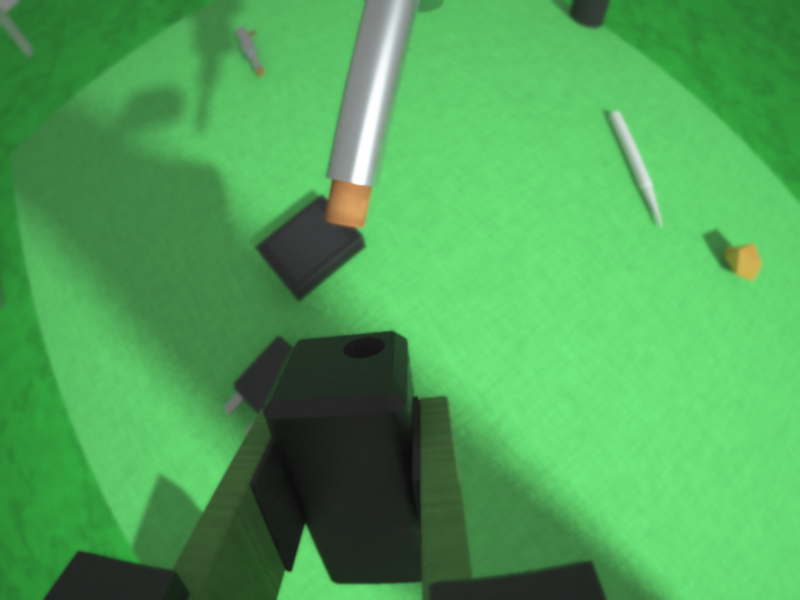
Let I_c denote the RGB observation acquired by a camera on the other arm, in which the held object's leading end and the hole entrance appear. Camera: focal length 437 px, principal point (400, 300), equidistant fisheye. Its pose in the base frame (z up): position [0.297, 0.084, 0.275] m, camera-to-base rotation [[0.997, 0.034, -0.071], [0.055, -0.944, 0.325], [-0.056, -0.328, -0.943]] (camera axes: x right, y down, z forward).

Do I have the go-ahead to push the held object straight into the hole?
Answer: No. Tilt the held object's rear end 19 degrees left and 6 degrees towards the camera, pivoting on its tip. Shift the held object 1.9 mm towards the camera. Then push it straight in.
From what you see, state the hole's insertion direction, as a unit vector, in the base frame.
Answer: [0.12, -0.74, -0.67]
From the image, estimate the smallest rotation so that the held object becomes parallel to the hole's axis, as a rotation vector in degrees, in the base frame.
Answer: [10, -11, 14]
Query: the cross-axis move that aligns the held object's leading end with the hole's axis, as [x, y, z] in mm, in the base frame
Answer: [0.2, -1.3, 1.4]
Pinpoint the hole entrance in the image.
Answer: (363, 347)
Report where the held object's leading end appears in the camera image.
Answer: (344, 223)
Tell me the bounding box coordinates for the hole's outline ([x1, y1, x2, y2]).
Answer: [342, 337, 385, 358]
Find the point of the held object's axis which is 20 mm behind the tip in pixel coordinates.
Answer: (369, 100)
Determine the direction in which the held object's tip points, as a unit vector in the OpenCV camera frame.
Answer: [-0.20, 0.95, 0.24]
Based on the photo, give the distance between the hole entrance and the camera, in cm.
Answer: 7.5 cm
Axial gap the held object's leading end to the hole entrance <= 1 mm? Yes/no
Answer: No
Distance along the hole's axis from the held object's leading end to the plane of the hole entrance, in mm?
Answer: 21.1 mm
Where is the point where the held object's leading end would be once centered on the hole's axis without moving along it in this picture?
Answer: (343, 226)
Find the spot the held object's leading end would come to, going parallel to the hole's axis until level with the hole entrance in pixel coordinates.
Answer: (364, 342)
